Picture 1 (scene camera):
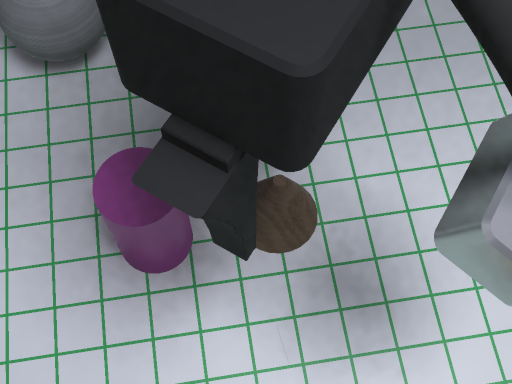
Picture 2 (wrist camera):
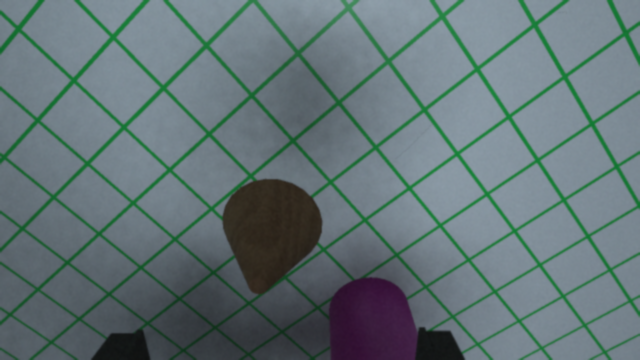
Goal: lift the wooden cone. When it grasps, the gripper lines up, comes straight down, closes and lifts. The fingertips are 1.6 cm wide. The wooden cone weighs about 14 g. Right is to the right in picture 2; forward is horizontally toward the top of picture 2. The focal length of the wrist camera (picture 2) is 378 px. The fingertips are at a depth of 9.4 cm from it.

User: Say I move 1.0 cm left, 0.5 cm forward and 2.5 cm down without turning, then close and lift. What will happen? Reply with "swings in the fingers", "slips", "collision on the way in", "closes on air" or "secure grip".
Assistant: closes on air
